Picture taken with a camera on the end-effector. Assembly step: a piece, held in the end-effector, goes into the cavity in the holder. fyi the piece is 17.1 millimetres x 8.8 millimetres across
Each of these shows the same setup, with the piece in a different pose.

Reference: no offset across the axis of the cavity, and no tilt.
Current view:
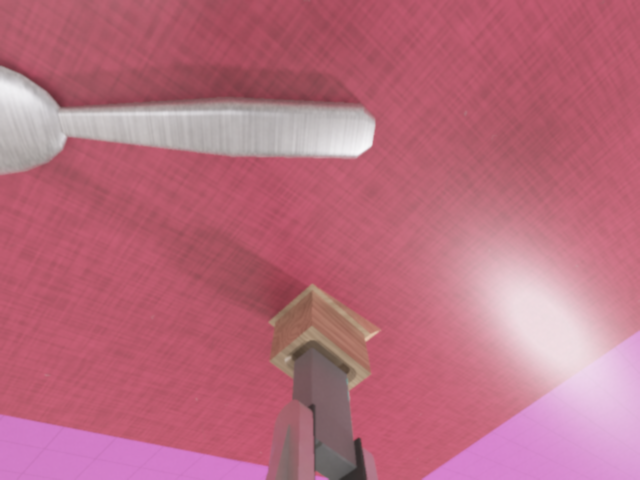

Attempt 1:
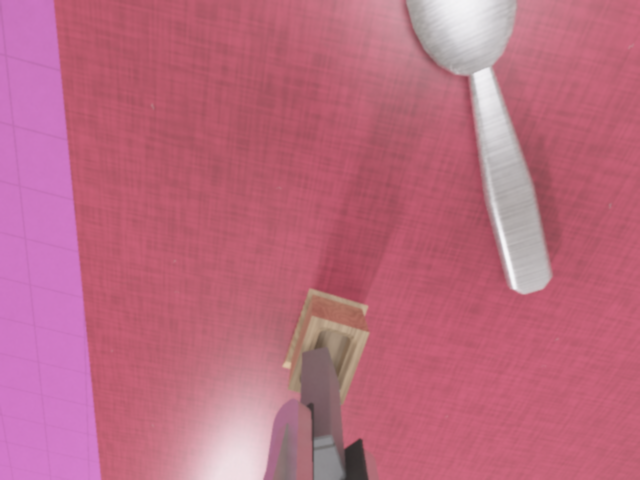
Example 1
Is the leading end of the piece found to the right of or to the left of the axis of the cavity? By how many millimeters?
Left, 2.4 mm
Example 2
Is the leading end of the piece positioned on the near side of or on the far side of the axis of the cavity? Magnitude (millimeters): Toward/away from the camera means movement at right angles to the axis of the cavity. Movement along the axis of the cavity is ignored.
Far side, 1.2 mm
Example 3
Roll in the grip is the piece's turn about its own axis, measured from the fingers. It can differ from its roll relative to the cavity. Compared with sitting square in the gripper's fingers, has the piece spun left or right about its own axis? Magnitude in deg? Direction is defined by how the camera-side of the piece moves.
Right, 30 deg
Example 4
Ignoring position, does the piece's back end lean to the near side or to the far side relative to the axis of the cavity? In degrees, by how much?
Far side, 13 deg
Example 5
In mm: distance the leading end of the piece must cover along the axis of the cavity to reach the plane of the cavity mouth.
2.1 mm
